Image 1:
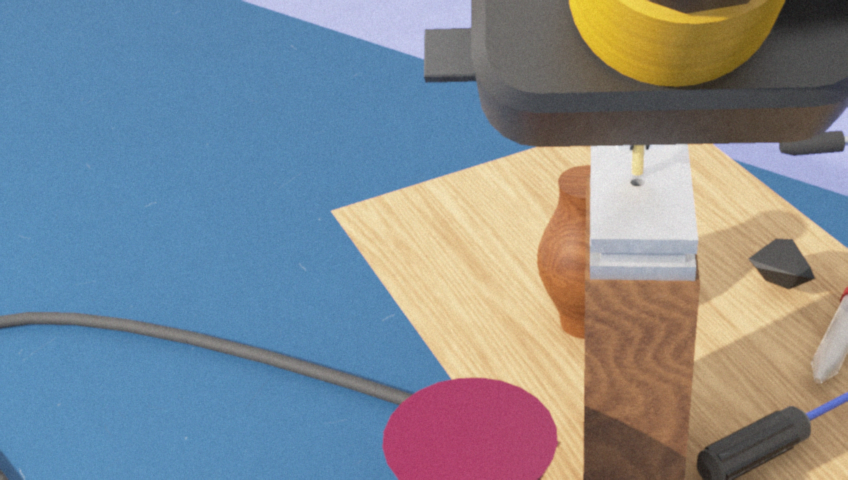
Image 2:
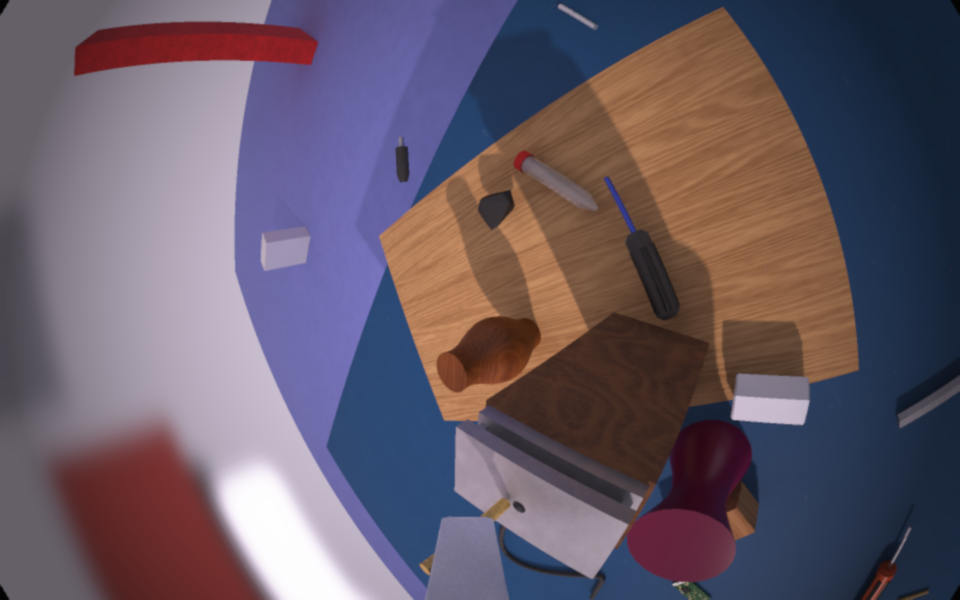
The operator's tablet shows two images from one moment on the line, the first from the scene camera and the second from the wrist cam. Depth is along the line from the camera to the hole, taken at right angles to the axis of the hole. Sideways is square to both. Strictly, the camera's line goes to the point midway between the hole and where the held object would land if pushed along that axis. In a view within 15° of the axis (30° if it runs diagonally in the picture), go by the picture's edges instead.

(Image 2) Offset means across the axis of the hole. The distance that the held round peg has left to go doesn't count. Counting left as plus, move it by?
-4 mm
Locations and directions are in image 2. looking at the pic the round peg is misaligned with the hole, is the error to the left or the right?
to the left
